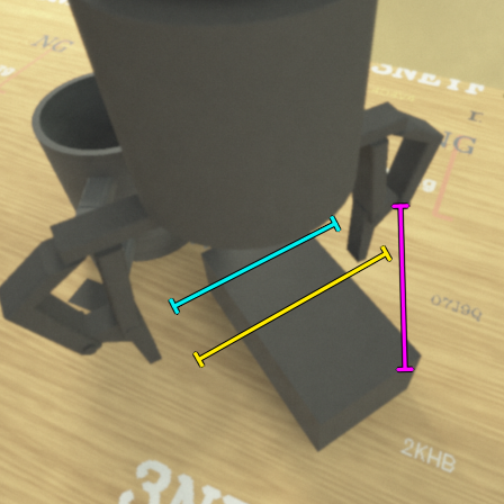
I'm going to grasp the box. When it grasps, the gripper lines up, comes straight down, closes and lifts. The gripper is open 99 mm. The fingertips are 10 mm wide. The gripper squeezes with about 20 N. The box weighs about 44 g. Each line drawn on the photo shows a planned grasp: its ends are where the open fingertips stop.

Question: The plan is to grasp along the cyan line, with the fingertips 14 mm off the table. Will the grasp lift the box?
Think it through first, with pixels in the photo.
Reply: Open fingertips: [174, 306] and [335, 223]
Way in: clear.
The fingers overlap it by 21 mm from their tips.
Width at the pads: 51 mm
Once gripped, the pads press on it head-on.
Weight: about 44 g
Center of mass: [302, 320], 44 mm horizontally from the middle of where it's gripped
The pads can hold that.
Answer: Yes.
